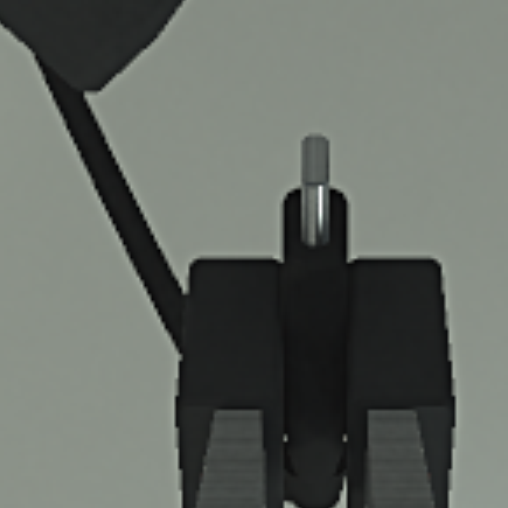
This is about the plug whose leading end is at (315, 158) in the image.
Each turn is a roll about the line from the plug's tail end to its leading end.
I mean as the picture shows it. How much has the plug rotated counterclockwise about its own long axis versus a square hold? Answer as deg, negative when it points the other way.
0
